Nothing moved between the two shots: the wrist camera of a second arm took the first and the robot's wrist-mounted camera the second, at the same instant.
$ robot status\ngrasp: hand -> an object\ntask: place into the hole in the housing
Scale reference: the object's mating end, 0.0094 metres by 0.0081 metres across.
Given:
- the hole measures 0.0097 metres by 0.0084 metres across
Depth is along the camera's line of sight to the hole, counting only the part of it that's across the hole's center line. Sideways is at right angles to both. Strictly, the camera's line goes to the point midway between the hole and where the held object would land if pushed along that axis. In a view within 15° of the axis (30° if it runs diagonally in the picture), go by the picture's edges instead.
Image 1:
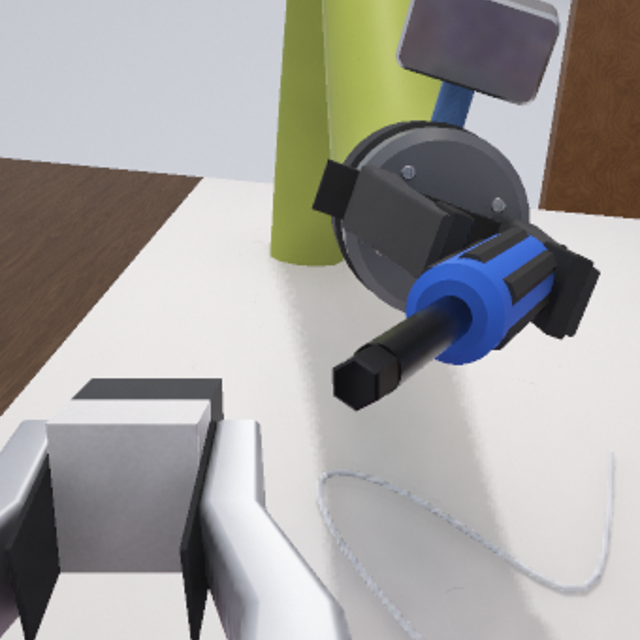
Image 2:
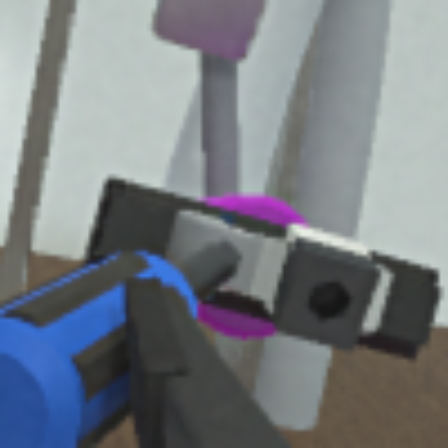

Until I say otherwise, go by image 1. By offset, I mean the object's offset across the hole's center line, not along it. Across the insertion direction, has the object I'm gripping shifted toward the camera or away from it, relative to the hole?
It has shifted toward the camera.
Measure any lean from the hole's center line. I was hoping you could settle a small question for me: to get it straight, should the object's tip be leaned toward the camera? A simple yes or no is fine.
Yes
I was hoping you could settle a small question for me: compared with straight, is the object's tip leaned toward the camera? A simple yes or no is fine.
No
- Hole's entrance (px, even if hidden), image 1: [161, 444]
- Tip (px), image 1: [354, 384]
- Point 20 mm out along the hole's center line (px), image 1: [183, 409]
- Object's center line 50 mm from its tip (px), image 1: [442, 323]
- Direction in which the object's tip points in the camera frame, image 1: [-0.34, 0.30, -0.89]
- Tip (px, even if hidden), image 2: [222, 258]
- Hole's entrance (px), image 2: [329, 302]
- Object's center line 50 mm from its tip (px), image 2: [152, 305]
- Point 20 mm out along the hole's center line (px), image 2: [344, 333]
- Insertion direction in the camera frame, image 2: [-0.03, -0.30, 0.95]
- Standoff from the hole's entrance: 11.7 mm
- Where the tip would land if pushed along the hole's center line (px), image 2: [217, 243]
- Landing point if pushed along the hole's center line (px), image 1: [353, 404]
